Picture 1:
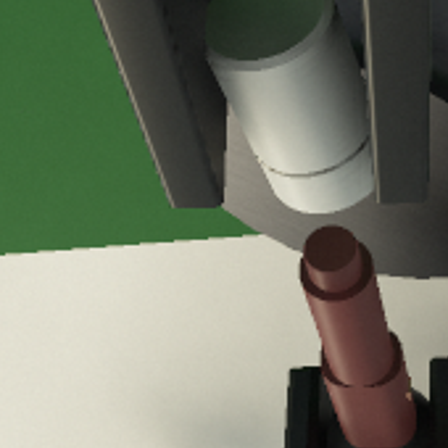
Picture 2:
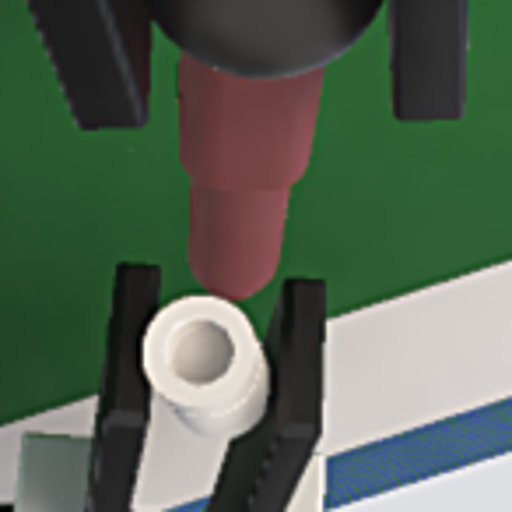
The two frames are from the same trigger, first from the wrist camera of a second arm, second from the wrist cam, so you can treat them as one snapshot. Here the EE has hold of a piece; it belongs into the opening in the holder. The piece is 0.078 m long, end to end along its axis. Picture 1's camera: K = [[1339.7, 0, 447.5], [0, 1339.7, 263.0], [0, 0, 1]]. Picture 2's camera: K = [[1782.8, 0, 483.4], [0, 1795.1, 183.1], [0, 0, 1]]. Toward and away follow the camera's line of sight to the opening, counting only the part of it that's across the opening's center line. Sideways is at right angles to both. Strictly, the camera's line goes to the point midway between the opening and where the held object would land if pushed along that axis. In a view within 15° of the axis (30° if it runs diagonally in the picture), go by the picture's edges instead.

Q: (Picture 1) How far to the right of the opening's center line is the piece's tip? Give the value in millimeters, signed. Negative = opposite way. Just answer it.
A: -4

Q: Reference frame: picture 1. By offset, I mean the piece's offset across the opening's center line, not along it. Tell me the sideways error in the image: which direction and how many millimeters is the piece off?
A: Left, 4 mm

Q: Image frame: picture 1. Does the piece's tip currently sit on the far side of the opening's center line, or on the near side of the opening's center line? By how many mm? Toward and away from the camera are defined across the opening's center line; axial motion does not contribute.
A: 6 mm to the far side

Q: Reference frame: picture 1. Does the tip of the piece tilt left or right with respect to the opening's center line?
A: right

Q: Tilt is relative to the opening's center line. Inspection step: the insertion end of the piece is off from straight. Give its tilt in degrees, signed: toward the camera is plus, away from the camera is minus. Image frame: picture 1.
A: 9°

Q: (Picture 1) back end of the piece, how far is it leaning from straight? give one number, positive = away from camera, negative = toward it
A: +9°
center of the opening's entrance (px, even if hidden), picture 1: (329, 162)
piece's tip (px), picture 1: (330, 248)
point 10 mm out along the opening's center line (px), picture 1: (352, 214)
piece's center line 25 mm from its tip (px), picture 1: (353, 330)
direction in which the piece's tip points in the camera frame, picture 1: [-0.06, -0.46, -0.88]
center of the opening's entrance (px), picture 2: (199, 350)
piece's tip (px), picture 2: (231, 272)
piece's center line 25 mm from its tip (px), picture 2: (240, 182)
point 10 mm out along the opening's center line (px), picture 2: (188, 332)
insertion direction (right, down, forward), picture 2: [-0.03, 0.30, 0.95]
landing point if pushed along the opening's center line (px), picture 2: (250, 318)
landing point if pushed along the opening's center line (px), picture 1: (278, 141)
